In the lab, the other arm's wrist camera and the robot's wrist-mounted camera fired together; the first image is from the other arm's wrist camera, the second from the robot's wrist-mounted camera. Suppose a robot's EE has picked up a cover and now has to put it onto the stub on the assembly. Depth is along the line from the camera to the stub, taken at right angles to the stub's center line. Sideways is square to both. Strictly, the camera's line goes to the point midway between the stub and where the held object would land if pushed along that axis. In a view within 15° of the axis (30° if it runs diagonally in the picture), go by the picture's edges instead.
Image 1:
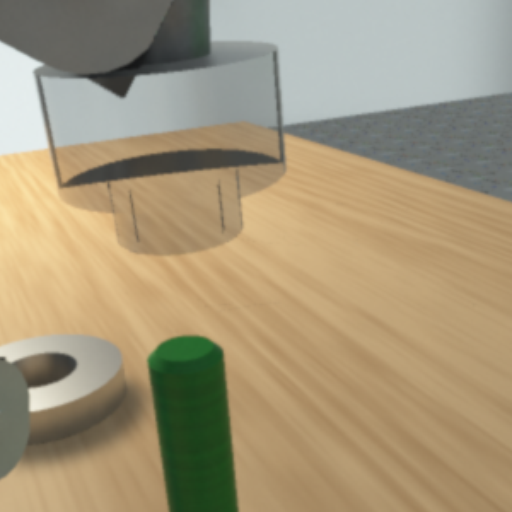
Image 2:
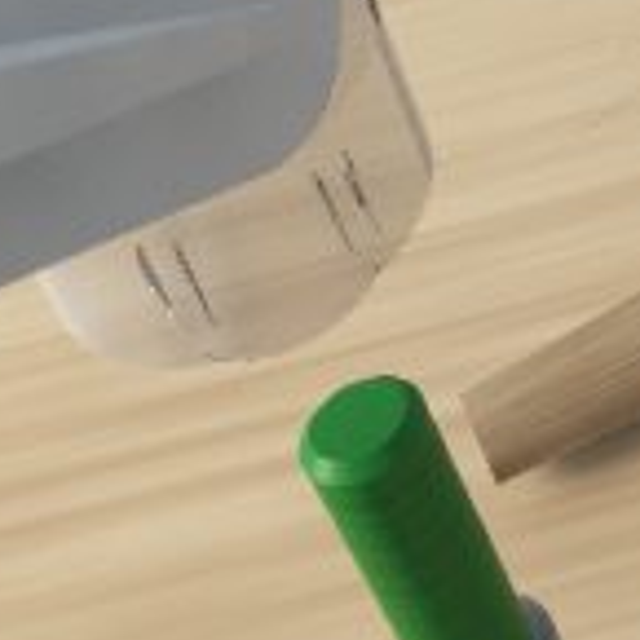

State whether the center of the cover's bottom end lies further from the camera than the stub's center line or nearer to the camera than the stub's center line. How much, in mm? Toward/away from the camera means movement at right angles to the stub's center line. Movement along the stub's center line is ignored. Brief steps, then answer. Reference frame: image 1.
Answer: Image 1: lower end at (180, 233), stub at (184, 347)
Image 2: lower end at (278, 275), stub at (357, 418)
Let g be the gap along the axis, d the offset away from image 1's camera, and s the offset to the right in image 1
s ≈ 1.4 mm
In image 1 it looks 16.7 mm out along the axis: 0.9 g + 0.43 d = 16.7
In image 2 it looks -0.4 mm across the axis (right is positive): -0.77 d + 0.64 s = -0.4
Solving: g = 17.8 mm, d = 1.7 mm
Answer: Further, 1.7 mm
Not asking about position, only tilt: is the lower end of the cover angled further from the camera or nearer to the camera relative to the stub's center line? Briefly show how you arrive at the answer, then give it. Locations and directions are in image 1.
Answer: If it were straight, the cover would be seen about 73° from end-on
It's seen about 71° from end-on
Its top leans 73 - 71 = 2° nearer to the camera, so its lower end points further from the camera
Answer: Further
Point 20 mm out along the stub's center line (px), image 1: (169, 221)
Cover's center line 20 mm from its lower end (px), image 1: (161, 91)
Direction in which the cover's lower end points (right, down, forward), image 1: [0.08, 0.89, 0.45]
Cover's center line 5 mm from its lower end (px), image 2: (259, 236)
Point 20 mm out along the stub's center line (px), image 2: (281, 269)
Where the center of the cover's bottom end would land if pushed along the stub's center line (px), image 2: (345, 406)
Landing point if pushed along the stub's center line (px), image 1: (193, 341)
